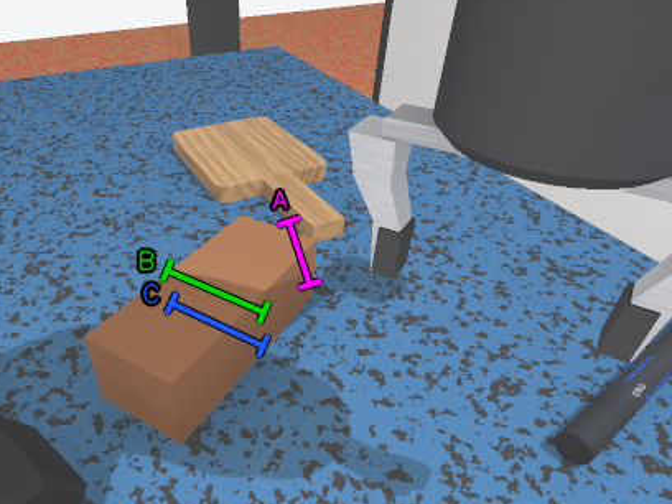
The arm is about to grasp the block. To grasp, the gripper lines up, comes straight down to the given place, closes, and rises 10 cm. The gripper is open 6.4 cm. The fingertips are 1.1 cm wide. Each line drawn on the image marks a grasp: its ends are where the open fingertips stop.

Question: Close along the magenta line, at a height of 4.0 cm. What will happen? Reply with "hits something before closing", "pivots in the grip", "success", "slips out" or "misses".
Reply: slips out
